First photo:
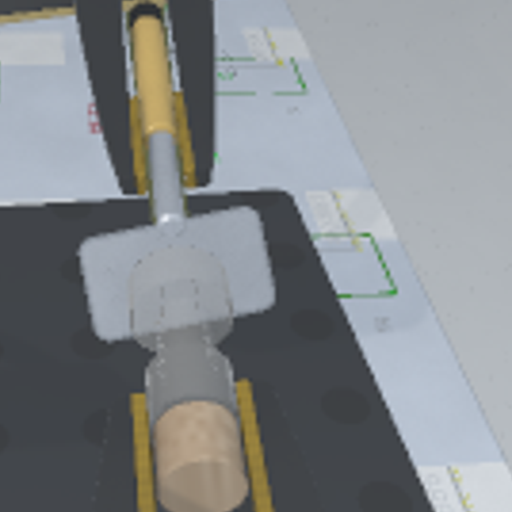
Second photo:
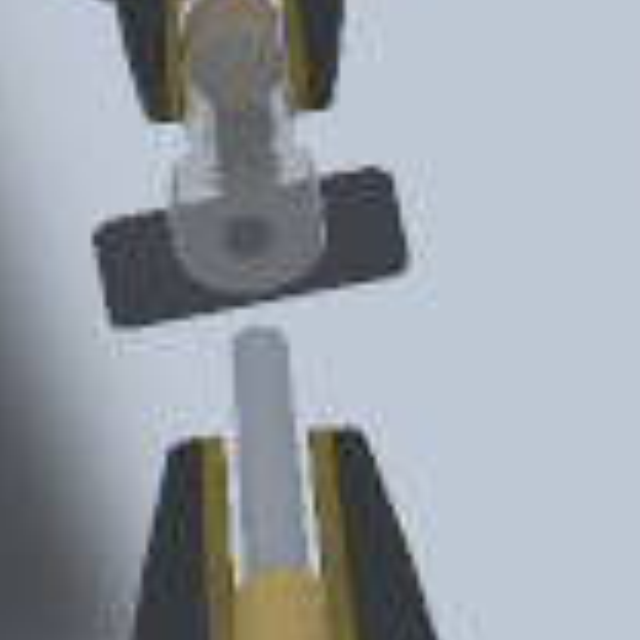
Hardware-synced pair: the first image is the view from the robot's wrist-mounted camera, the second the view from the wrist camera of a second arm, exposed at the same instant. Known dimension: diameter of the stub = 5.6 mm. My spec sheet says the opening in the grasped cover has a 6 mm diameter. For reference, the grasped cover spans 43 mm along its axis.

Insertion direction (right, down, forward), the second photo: [0.05, 0.61, -0.79]
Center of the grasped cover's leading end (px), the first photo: (177, 284)
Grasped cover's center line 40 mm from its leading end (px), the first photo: (200, 470)
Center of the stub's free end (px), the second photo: (258, 341)
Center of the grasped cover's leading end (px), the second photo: (248, 236)
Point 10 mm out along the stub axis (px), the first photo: (176, 261)
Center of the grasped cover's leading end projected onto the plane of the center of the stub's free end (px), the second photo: (259, 379)
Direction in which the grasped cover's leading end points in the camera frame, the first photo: [-0.06, -0.59, 0.81]
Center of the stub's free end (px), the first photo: (171, 228)
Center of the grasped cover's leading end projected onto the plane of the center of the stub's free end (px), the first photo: (168, 206)
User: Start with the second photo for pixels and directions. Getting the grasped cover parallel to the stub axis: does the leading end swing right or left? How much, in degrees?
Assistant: 0 deg
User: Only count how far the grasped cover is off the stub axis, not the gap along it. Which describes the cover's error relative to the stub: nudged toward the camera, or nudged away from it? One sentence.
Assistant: It's nudged away from the camera.
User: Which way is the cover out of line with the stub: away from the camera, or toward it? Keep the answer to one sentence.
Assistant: It is out of line away from the camera.
